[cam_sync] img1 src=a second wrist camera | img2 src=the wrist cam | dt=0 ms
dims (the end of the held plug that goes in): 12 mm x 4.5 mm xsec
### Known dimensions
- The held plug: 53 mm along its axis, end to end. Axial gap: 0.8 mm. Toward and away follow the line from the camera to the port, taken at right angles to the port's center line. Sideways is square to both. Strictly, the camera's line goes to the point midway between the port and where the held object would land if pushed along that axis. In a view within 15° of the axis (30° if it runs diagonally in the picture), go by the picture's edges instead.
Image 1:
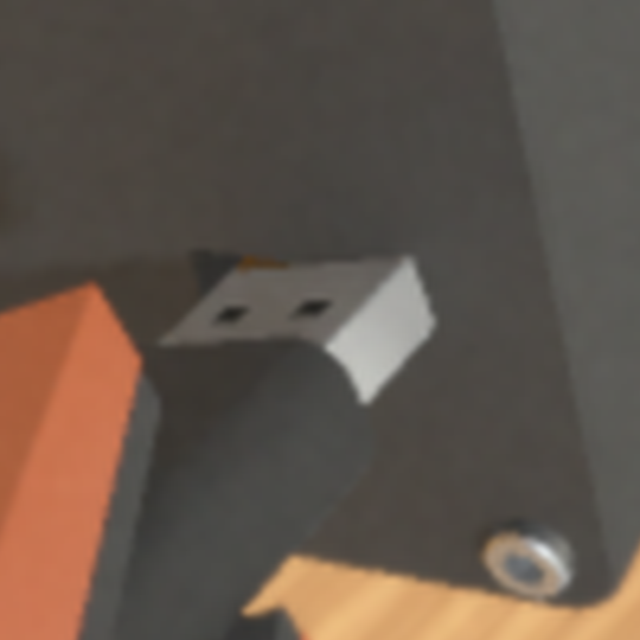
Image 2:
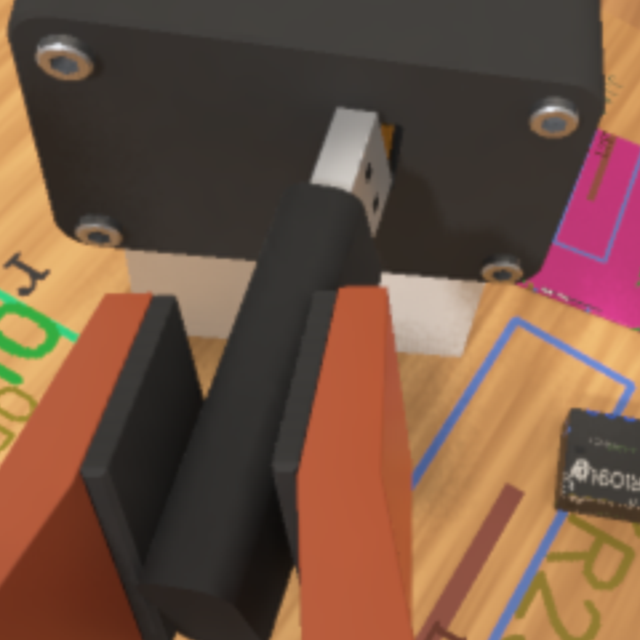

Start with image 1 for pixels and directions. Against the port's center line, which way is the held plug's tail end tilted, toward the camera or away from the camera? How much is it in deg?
toward, 9 degrees
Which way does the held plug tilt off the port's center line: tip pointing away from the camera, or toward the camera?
away
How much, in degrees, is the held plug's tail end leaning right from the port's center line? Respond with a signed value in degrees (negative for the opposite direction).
-7
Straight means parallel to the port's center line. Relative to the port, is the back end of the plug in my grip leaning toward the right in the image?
No
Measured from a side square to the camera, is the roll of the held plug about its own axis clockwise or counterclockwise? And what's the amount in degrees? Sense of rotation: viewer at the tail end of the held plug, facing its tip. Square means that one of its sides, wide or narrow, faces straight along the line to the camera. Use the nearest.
clockwise, 33 degrees
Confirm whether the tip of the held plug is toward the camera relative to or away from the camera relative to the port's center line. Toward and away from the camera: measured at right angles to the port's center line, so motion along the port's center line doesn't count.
toward
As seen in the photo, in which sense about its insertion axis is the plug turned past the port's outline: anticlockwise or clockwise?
anticlockwise
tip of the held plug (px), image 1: (333, 297)
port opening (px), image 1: (295, 297)
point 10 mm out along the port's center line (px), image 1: (213, 416)
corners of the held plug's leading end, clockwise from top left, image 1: (232, 270), (412, 254), (437, 326), (258, 339)
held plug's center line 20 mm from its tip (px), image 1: (146, 491)
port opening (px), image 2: (374, 157)
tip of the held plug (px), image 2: (365, 144)
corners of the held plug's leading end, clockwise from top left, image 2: (336, 105), (377, 111), (392, 181), (354, 176)
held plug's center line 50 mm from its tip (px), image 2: (217, 582)
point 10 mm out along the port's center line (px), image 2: (369, 232)
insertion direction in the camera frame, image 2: [-0.03, -0.87, 0.50]
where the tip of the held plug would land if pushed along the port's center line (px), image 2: (366, 139)
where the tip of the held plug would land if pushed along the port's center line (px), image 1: (339, 288)
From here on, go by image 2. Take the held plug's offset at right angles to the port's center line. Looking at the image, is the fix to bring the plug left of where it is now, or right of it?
The fix is to bring it right.
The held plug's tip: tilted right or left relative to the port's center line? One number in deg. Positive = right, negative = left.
11
